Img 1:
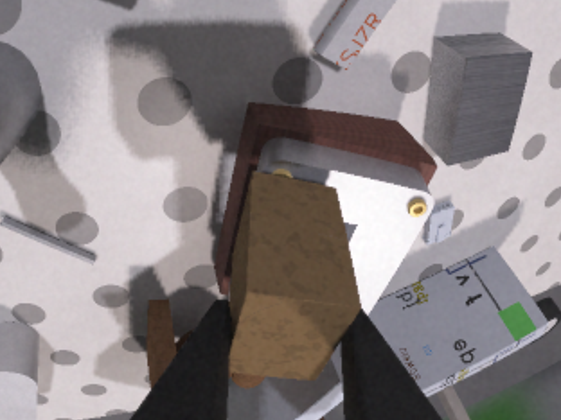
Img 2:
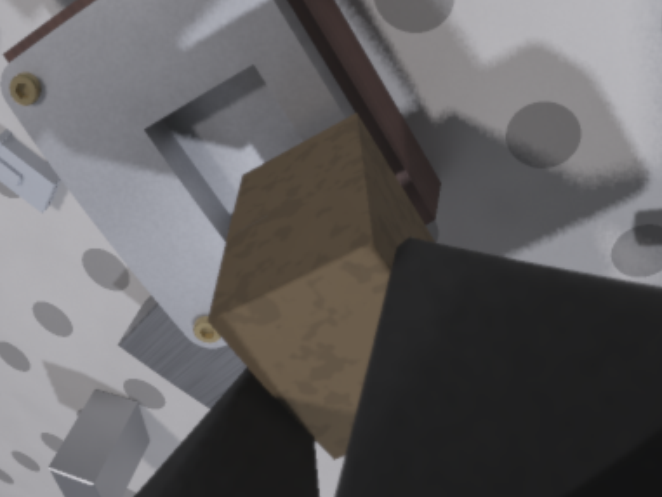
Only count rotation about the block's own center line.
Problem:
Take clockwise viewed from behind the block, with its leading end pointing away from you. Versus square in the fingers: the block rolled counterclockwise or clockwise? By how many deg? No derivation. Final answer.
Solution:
Clockwise, 13.6°

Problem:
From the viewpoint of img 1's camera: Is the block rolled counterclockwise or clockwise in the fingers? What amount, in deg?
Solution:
Clockwise, 13.6°

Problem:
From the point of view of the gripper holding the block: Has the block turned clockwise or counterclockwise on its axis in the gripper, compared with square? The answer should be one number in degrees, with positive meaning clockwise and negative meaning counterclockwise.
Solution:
13.6

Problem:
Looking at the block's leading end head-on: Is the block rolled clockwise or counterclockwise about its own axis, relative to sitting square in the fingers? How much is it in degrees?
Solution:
Counterclockwise, 13.6°
